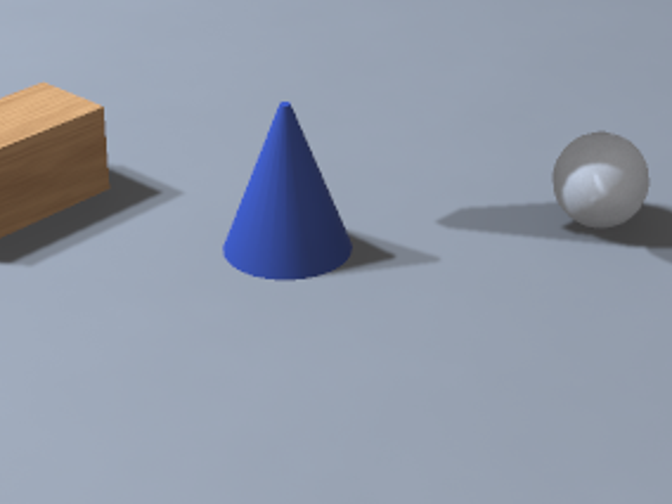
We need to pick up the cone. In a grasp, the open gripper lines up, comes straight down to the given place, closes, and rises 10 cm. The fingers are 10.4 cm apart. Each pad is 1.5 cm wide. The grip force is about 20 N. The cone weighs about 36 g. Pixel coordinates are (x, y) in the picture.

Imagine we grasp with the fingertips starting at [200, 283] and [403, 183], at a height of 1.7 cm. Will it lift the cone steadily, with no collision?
No
